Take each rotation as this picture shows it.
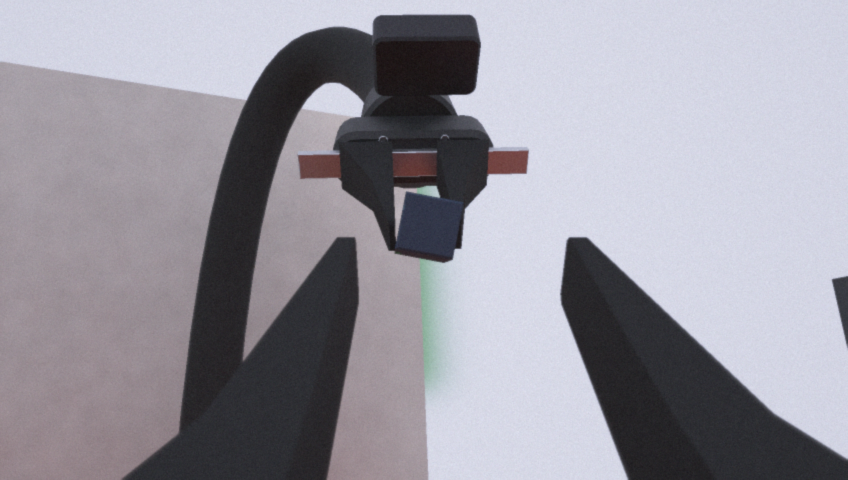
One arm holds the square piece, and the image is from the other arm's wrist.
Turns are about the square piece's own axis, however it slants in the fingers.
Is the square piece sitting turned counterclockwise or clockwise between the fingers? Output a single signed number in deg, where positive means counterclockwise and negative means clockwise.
-12
